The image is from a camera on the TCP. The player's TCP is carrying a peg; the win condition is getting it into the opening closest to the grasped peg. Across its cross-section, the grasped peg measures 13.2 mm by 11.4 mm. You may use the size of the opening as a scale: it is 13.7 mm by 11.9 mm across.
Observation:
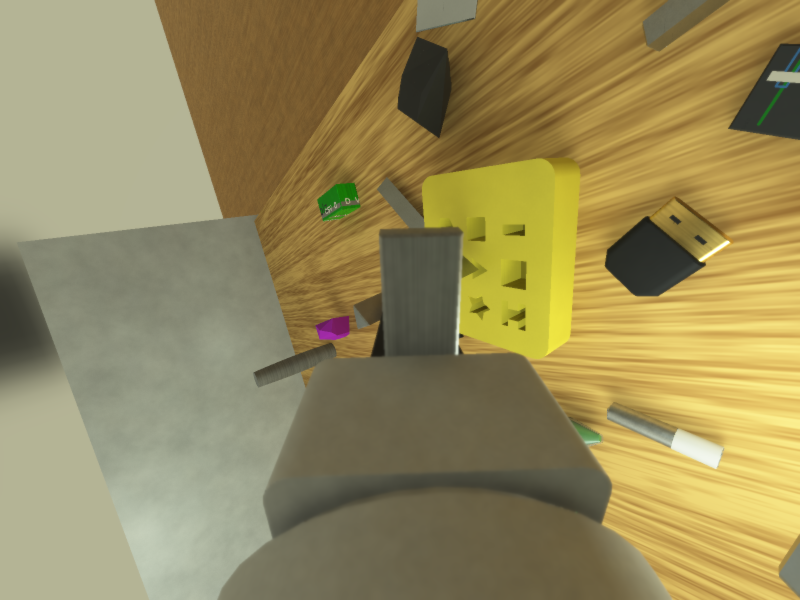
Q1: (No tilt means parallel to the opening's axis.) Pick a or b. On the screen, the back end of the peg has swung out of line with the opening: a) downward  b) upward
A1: a

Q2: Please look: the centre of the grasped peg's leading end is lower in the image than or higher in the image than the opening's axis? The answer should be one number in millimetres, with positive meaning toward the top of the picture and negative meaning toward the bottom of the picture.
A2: 3

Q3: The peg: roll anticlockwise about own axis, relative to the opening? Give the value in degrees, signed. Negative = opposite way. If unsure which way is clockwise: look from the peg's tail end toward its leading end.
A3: -6

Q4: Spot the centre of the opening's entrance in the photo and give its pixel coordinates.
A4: (477, 269)

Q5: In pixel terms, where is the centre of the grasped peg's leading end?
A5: (468, 266)

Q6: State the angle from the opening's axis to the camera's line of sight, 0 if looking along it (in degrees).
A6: 42

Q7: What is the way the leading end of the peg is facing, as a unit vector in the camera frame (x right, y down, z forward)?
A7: [0.75, -0.37, 0.55]

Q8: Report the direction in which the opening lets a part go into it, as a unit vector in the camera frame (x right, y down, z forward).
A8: [0.78, -0.26, 0.56]

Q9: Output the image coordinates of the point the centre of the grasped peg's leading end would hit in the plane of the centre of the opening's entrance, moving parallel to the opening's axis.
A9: (477, 264)
